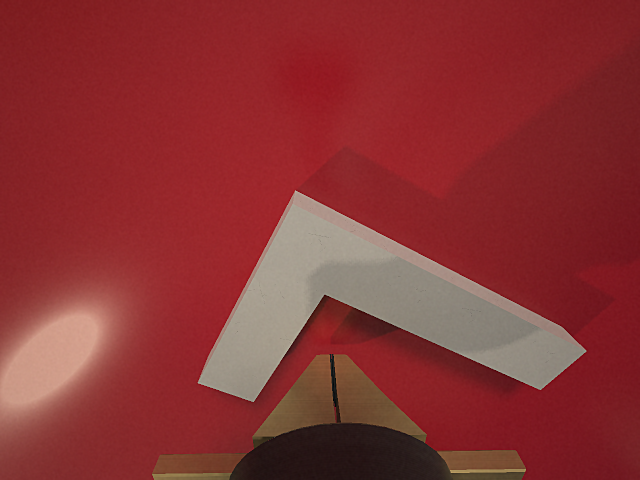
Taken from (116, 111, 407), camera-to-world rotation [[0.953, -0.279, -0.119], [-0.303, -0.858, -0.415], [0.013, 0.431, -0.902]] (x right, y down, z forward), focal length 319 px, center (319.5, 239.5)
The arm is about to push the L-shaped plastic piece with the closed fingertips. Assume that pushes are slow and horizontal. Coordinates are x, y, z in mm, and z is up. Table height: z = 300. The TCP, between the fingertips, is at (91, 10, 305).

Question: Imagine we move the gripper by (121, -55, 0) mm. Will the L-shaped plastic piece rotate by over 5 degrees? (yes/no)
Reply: no
